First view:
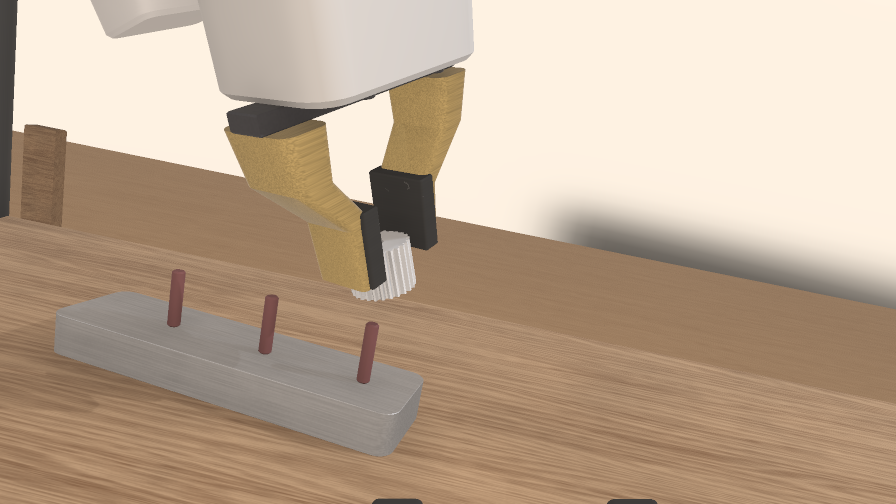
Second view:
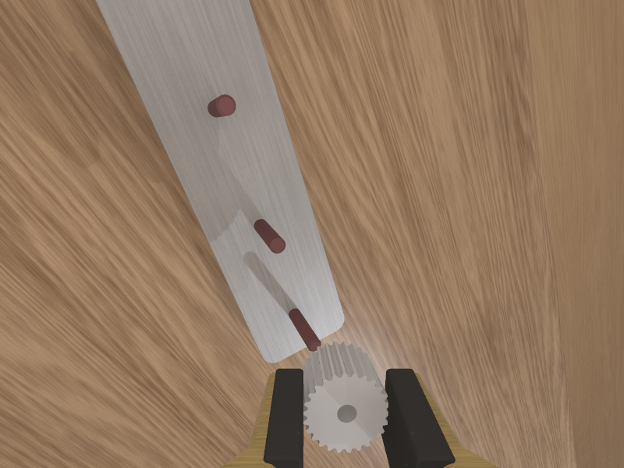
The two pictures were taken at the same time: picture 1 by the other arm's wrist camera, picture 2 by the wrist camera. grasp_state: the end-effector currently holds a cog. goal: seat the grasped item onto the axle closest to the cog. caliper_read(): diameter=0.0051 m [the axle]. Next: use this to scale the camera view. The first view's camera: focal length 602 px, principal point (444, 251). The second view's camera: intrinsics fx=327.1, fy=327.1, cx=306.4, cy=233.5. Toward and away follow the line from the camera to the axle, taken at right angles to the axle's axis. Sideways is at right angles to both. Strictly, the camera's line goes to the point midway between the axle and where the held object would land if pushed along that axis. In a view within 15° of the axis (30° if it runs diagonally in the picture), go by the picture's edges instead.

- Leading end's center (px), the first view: (384, 286)
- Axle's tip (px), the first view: (372, 323)
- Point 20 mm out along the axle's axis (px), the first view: (381, 272)
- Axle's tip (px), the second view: (315, 346)
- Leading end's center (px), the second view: (337, 375)
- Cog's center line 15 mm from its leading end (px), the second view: (345, 407)
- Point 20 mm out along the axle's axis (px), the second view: (340, 386)
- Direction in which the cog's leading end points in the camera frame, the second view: [-0.06, -0.16, 0.99]
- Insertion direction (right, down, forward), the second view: [-0.36, -0.30, 0.88]
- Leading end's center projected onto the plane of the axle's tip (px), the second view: (319, 348)
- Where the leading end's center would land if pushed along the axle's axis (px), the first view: (377, 323)
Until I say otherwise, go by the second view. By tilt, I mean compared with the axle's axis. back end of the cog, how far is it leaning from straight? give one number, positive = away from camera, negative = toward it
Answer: -16.9°
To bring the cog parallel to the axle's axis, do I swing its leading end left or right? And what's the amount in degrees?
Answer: Left, 11.1°
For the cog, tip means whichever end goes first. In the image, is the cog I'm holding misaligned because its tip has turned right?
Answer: Yes
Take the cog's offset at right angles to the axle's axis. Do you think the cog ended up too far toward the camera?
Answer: No
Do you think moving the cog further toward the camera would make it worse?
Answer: No
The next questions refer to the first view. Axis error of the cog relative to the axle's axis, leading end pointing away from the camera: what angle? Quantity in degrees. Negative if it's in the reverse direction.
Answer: 9.1
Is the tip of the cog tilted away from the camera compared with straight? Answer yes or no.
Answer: yes
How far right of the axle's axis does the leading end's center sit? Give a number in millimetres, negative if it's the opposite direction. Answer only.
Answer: 1.8
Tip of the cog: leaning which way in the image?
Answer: Right
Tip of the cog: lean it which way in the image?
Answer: Left
